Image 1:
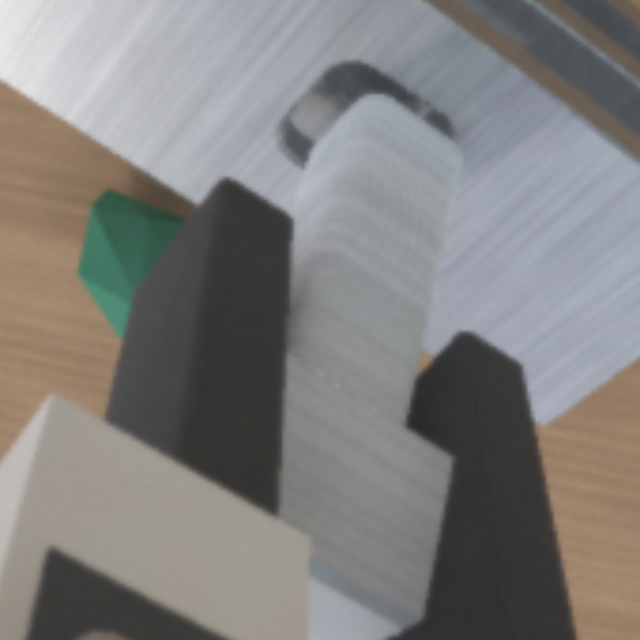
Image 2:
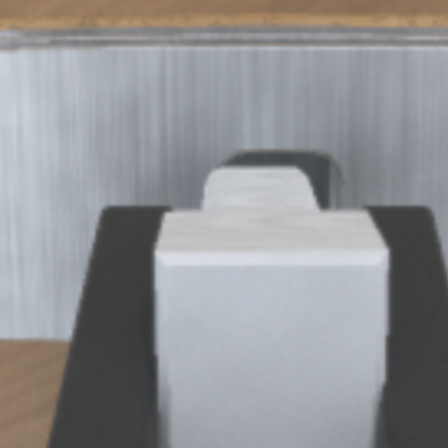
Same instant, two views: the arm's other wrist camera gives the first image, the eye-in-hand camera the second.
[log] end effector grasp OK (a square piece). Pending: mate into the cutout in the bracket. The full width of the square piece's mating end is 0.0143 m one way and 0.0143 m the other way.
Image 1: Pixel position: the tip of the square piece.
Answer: (386, 157)
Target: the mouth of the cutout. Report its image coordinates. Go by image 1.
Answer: (364, 137)
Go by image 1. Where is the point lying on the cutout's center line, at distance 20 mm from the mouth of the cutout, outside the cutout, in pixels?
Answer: (335, 250)
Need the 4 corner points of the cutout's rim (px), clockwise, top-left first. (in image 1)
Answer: (348, 53), (464, 133), (379, 215), (268, 141)
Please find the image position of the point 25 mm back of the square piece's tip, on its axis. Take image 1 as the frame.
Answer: (343, 308)
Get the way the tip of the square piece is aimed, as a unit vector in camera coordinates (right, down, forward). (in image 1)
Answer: [0.20, -0.69, 0.70]
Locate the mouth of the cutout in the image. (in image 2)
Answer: (279, 212)
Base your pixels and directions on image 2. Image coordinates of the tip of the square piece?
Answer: (257, 219)
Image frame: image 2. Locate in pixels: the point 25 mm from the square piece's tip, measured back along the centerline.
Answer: (261, 263)
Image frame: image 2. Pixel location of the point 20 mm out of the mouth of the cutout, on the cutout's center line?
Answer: (282, 250)
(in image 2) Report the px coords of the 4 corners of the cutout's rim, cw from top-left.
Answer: (219, 153), (339, 153), (337, 269), (220, 269)
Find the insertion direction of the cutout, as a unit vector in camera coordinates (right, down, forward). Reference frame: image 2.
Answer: [-0.01, -0.26, 0.97]
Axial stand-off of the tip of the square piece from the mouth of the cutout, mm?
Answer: 1.8 mm
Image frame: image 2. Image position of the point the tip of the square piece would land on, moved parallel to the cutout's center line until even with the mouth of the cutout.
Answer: (257, 216)
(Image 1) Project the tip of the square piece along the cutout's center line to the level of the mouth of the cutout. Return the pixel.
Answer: (388, 148)
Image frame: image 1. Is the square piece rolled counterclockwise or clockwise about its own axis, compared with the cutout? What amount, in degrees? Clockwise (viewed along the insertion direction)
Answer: 0.0°
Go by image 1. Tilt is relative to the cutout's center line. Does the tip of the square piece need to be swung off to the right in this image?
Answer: No.
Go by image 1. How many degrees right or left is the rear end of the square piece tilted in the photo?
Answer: 1.8° left.
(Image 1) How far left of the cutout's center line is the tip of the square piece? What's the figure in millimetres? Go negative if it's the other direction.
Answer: -3.0
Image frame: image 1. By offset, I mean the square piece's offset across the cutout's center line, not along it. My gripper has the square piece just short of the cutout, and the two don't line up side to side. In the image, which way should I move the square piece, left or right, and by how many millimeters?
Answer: Left, 3.0 mm
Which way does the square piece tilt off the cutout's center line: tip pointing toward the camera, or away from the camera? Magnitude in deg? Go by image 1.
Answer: Toward, 1.3°
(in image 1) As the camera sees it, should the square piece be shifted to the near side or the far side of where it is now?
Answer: the near side
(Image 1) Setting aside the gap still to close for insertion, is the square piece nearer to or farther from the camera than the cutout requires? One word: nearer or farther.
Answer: farther
